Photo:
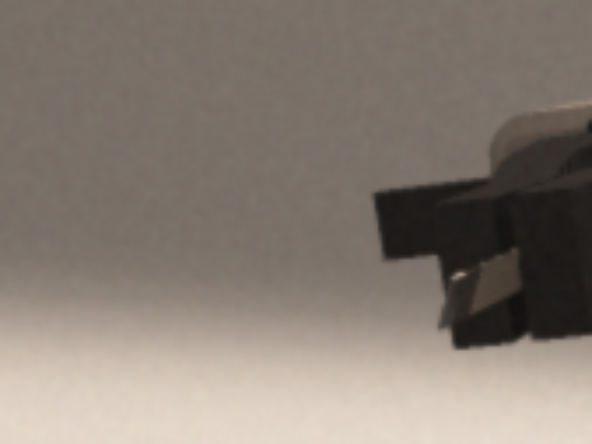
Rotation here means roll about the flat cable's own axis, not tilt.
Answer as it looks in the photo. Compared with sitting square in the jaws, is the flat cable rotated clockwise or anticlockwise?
clockwise

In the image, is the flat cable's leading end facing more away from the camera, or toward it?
toward

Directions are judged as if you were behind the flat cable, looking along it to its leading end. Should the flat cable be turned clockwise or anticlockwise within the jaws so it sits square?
clockwise

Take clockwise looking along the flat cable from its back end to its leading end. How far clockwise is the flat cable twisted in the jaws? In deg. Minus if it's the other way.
-25

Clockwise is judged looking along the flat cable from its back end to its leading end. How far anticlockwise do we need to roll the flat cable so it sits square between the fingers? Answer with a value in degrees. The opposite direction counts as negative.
-25
